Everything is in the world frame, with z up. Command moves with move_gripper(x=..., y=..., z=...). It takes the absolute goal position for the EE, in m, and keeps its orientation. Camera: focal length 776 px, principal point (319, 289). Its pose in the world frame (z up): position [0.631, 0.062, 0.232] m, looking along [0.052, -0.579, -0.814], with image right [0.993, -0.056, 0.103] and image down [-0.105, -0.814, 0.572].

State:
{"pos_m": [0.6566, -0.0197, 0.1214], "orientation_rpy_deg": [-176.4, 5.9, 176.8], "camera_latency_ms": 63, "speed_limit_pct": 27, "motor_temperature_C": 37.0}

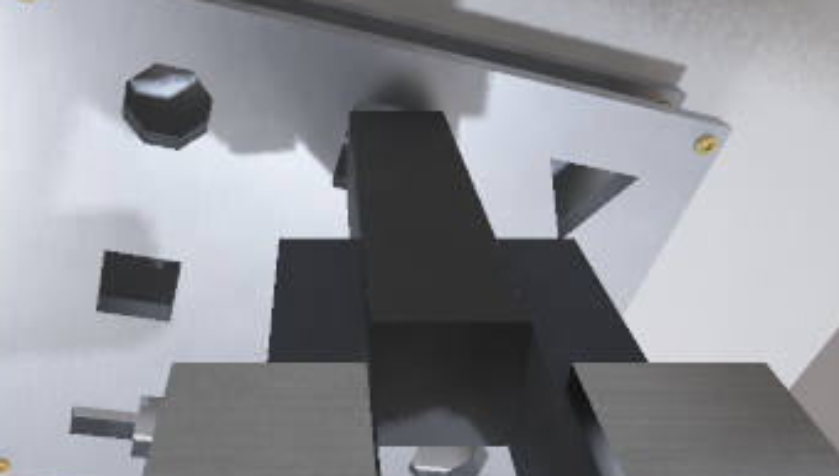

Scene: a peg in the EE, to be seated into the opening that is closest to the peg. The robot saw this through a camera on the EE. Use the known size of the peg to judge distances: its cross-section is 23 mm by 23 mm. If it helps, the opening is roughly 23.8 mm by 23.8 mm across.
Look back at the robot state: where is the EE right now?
[0.6566, -0.0197, 0.1214]

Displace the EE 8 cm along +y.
move_gripper(x=0.6566, y=0.0603, z=0.1214)
